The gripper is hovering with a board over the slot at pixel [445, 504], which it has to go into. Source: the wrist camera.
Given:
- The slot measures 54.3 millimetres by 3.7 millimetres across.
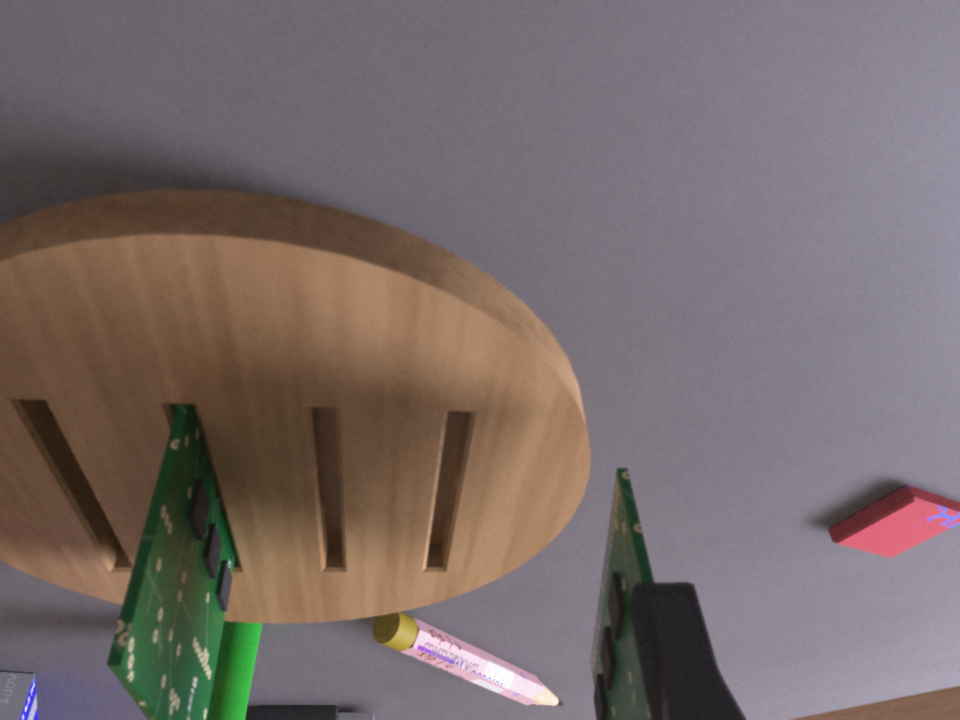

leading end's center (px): [606, 574]
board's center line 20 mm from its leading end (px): [625, 683]
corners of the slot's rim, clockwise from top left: [448, 413], [471, 414], [443, 570], [425, 570]
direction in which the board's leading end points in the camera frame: [-0.01, -0.59, 0.81]
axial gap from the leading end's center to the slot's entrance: 14 mm
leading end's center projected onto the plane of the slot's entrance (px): [593, 505]

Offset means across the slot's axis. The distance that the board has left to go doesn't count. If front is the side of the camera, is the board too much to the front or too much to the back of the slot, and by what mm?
Too much to the back, 6 mm.

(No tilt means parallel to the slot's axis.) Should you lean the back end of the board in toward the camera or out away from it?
away

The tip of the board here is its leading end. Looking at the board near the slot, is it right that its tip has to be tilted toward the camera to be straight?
Yes

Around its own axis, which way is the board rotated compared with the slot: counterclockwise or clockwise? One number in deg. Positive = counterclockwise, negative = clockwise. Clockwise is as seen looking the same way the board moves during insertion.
7.1

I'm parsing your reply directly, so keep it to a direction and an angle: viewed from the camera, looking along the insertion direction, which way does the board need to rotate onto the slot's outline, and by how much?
clockwise 7.1°

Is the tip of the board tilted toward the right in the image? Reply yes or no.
yes

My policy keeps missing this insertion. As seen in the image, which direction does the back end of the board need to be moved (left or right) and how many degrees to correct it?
Right, 1.7 degrees
